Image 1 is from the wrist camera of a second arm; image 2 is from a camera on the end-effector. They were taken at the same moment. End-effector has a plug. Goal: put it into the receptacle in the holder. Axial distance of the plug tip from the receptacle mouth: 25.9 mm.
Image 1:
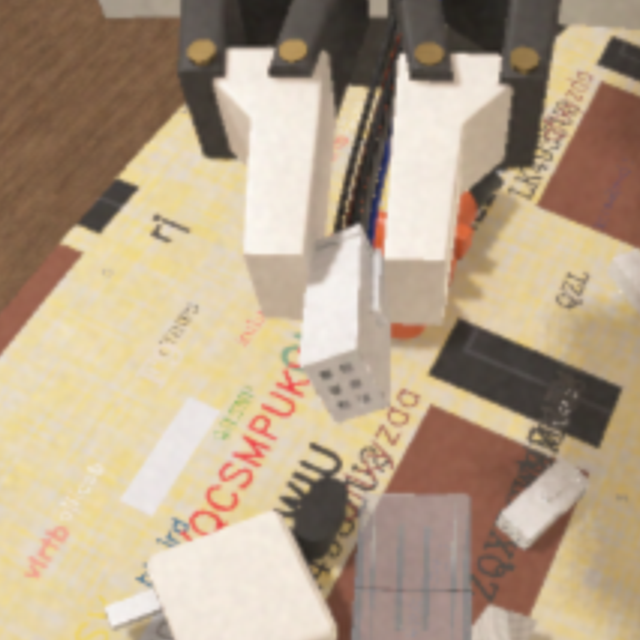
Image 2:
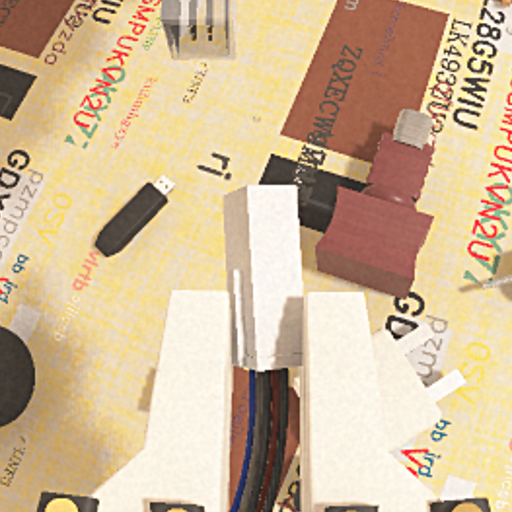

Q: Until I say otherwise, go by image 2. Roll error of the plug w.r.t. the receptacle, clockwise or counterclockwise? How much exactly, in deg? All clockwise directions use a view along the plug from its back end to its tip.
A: Clockwise, 22 degrees
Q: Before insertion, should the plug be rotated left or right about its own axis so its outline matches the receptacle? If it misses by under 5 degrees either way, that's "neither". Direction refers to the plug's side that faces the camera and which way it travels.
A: Left
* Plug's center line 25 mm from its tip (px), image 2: (266, 338)
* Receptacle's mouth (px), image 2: (200, 41)
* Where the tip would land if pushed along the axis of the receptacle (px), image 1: (332, 545)
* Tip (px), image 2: (258, 189)
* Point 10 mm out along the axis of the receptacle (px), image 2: (199, 94)
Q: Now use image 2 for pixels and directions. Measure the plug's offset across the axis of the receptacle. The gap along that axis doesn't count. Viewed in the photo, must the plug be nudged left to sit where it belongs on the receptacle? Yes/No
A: Yes
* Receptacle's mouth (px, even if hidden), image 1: (414, 531)
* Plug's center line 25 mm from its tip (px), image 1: (350, 282)
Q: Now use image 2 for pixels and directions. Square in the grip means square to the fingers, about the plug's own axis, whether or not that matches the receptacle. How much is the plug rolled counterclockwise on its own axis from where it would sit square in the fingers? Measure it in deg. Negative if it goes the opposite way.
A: -23
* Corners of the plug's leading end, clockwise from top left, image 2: (222, 194), (247, 184), (296, 184), (267, 194)
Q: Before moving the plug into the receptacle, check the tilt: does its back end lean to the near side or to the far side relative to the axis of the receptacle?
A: Far side
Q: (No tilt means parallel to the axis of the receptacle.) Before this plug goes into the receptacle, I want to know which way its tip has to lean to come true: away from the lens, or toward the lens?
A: Away from the lens
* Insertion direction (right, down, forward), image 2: [-0.02, -0.94, 0.35]
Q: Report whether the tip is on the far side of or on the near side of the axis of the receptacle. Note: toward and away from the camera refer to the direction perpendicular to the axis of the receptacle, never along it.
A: Far side
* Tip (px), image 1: (345, 387)
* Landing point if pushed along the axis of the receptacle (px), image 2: (256, 49)
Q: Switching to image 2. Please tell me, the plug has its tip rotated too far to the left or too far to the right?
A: Too far to the left.
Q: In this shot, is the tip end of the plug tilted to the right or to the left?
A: It's tilted to the left.
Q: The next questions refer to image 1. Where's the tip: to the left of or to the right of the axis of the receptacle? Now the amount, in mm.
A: Left, 10 mm
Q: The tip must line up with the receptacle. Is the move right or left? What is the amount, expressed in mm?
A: Right, 10 mm
